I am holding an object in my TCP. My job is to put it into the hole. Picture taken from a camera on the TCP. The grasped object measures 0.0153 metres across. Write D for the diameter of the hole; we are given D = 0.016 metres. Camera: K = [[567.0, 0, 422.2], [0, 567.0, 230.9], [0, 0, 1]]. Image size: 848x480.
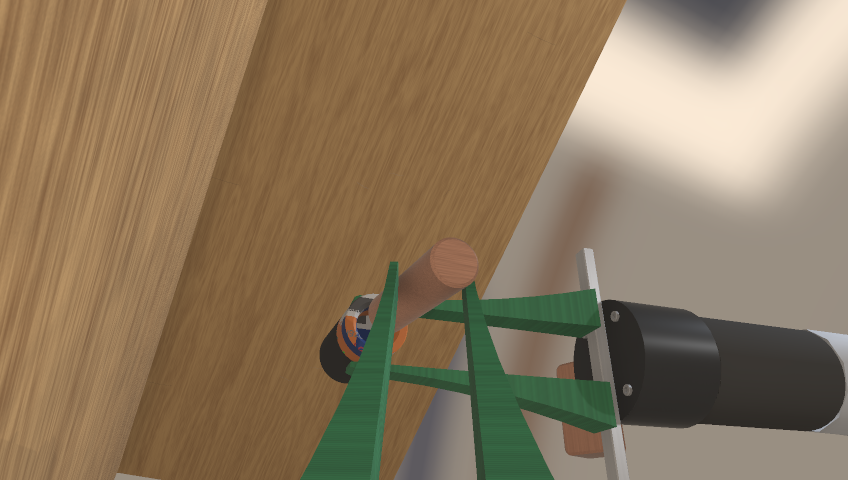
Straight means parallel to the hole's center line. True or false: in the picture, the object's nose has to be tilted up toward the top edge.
False
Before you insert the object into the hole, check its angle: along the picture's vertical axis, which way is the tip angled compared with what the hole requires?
Up
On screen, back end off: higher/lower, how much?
Lower, 5°
